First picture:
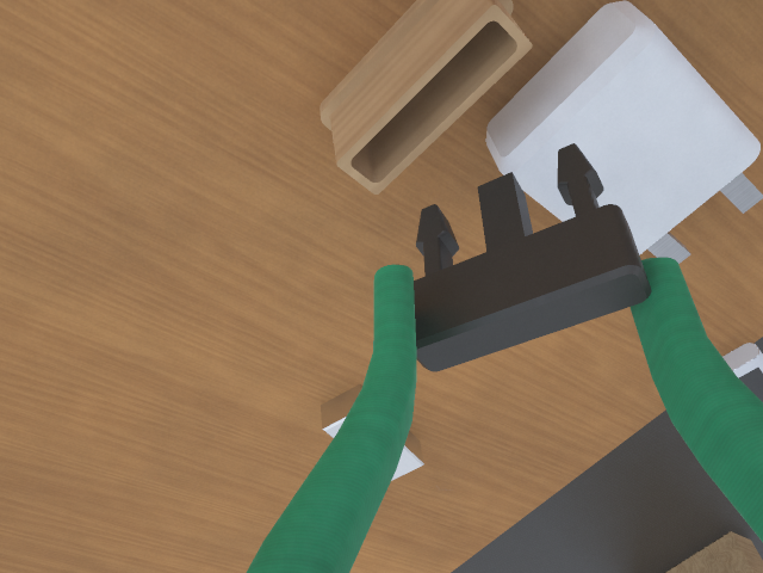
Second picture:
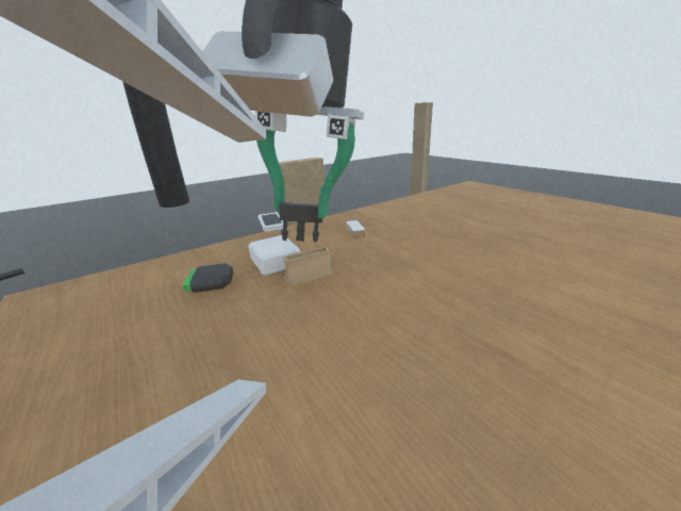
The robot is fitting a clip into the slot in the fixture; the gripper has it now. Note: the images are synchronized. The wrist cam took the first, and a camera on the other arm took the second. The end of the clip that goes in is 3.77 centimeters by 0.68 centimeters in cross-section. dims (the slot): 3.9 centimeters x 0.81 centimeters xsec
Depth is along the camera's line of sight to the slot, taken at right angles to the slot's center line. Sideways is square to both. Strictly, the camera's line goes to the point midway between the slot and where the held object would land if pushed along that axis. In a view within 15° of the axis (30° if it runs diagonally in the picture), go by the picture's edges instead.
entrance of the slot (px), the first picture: [430, 107]
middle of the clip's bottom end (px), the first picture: [501, 189]
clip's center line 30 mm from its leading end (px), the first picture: [520, 298]
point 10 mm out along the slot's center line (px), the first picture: [440, 131]
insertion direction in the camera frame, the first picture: [-0.12, -0.63, 0.77]
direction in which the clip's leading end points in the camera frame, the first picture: [0.00, -0.73, 0.68]
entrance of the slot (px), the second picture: [306, 253]
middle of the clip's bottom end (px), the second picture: [299, 240]
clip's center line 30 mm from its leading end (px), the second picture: [301, 210]
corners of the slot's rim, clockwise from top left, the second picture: [285, 256], [323, 247], [327, 250], [287, 260]
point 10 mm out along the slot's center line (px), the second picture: [305, 243]
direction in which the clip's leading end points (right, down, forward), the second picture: [-0.12, 0.93, 0.36]
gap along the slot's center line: 5.5 mm
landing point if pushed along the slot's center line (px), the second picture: [300, 245]
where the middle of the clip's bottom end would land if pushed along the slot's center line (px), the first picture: [494, 175]

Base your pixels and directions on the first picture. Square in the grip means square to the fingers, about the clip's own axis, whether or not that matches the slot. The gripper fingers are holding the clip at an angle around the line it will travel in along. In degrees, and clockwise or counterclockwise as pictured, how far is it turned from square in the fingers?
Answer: 28 degrees, counterclockwise

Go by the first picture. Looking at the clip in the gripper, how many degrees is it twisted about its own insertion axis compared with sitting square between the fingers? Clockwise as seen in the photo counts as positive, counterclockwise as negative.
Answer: -28°

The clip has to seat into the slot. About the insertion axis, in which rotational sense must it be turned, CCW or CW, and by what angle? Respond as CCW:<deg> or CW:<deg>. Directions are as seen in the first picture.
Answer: CCW:15

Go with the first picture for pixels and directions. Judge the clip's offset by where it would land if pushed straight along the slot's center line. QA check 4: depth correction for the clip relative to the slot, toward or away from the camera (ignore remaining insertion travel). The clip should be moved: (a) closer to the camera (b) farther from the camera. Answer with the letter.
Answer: a

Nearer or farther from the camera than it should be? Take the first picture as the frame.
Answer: farther

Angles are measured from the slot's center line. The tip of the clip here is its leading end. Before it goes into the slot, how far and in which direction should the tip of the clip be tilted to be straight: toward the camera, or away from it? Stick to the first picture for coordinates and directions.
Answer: 4° away from the camera

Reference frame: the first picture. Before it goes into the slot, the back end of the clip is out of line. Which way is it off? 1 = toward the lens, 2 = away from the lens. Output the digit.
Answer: 2

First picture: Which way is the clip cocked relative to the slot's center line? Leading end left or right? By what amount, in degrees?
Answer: right, 10°
